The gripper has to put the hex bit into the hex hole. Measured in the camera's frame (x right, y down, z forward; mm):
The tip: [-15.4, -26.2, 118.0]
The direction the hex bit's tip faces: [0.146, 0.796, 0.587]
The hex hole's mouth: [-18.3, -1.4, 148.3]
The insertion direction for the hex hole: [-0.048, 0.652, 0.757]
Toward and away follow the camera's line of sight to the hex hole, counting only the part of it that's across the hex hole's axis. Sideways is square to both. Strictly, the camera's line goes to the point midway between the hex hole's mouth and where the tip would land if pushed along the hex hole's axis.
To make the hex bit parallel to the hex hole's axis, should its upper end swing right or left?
right

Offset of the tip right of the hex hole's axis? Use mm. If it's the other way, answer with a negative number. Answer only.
1.0

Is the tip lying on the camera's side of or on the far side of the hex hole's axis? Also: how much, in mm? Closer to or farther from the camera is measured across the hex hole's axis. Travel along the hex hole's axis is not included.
1.1 mm to the camera's side

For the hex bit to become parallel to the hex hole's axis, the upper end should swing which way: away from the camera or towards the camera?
towards
